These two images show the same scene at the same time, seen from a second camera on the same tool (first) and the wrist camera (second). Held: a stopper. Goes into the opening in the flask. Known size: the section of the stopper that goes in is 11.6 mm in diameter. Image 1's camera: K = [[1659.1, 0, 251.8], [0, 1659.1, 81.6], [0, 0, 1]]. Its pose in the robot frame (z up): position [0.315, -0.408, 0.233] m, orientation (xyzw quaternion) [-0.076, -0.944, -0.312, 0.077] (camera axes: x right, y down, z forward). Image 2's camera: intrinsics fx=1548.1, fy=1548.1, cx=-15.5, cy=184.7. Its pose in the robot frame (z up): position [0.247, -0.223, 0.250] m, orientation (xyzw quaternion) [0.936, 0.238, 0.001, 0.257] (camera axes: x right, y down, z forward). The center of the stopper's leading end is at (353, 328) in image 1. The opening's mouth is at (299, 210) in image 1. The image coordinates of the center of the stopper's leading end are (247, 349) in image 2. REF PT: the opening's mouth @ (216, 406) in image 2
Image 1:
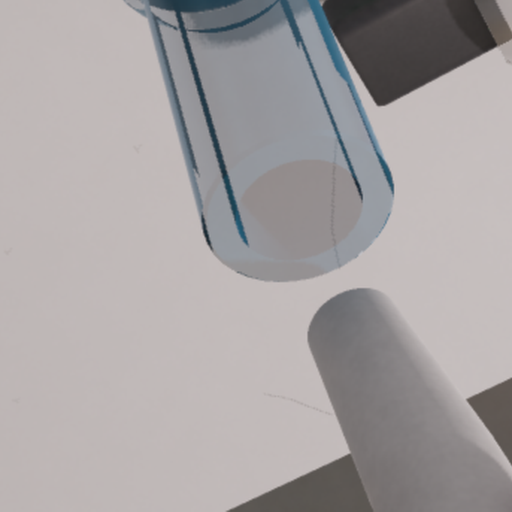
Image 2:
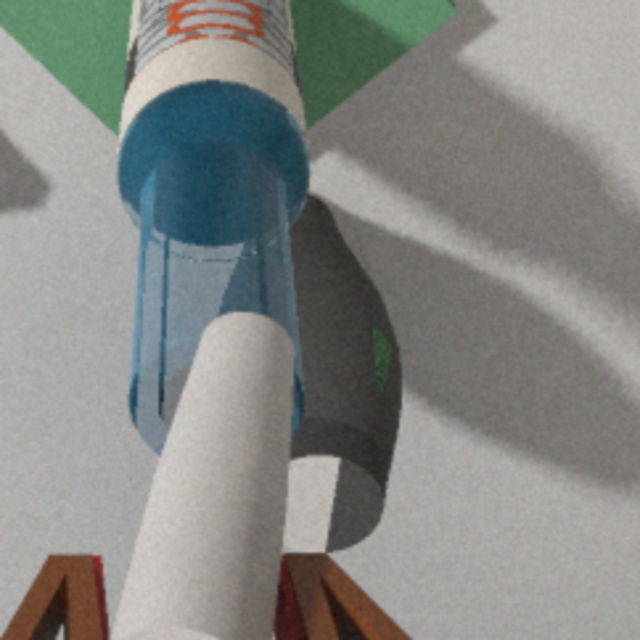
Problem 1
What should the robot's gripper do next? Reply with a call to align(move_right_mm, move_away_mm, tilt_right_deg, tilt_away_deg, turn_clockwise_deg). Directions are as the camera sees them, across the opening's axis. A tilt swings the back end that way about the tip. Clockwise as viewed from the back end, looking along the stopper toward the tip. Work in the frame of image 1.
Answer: align(-1.2, -11.3, -6, 6, 0)
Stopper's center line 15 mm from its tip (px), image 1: (409, 430)
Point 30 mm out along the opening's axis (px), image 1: (383, 458)
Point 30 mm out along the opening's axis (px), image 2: (219, 616)
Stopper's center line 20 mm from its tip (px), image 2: (220, 490)
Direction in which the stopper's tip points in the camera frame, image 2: [0.25, -0.53, 0.81]
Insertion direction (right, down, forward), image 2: [0.12, -0.48, 0.87]
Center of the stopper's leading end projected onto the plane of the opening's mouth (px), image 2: (245, 318)
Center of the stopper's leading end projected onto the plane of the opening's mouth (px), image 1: (340, 289)

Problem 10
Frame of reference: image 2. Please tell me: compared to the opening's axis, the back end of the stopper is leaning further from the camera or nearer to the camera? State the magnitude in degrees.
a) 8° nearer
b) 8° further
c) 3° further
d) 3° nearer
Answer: c

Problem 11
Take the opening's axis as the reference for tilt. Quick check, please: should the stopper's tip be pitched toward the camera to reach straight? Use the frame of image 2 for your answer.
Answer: No
